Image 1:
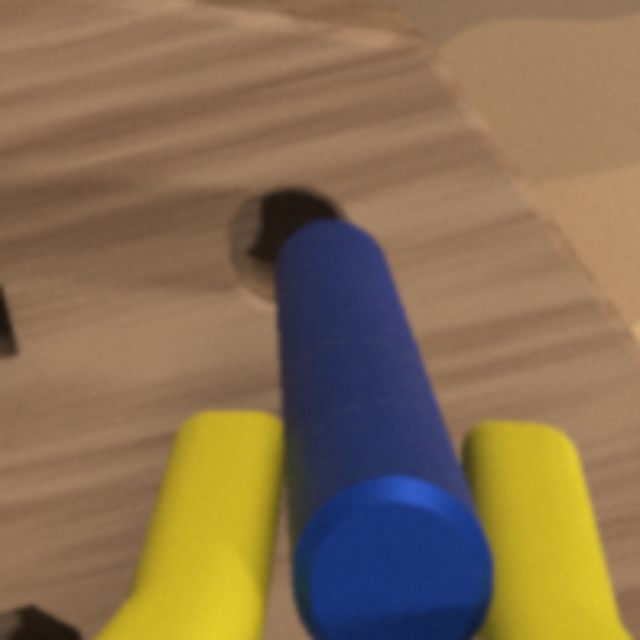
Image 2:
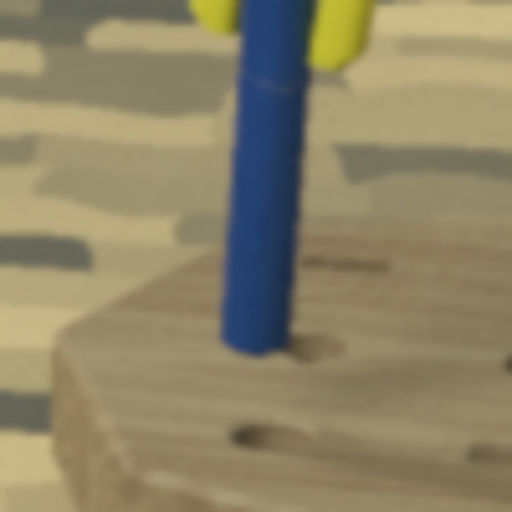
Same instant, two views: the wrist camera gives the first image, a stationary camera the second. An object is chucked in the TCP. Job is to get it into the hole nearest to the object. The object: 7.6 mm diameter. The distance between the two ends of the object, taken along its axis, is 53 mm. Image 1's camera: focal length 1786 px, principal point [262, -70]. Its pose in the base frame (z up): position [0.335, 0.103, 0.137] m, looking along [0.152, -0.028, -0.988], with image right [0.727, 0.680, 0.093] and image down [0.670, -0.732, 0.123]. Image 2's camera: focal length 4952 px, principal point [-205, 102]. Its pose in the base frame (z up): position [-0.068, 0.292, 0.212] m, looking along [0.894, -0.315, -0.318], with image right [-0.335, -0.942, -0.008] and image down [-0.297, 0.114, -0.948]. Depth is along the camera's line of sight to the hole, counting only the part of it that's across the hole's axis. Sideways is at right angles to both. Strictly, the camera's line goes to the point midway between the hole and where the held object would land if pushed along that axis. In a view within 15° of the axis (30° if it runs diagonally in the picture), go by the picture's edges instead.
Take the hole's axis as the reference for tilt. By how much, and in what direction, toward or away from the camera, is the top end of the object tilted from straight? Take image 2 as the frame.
7° toward the camera
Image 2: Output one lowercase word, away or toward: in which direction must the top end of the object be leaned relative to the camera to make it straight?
away
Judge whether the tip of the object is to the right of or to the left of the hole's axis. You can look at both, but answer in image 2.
Left
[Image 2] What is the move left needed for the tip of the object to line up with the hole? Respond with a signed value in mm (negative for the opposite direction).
-2.0
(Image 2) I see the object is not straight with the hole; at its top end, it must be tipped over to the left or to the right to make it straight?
It must be tipped to the left.
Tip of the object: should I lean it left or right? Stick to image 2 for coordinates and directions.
Right.
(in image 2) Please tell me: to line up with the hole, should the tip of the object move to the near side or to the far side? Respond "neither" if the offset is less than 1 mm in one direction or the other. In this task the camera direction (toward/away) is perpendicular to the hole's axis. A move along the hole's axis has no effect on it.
neither
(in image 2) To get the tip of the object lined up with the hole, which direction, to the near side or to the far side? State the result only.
Far side
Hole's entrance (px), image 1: [290, 249]
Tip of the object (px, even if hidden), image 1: [331, 275]
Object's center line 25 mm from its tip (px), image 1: [352, 378]
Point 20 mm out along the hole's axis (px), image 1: [325, 347]
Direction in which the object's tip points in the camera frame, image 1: [-0.01, -0.03, 1.00]
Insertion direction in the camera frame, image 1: [-0.09, -0.12, 0.99]
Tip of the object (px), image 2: [254, 343]
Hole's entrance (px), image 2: [272, 434]
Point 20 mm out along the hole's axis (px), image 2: [276, 256]
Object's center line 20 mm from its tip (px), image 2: [267, 172]
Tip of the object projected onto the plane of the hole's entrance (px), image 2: [252, 436]
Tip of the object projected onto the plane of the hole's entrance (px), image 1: [312, 229]
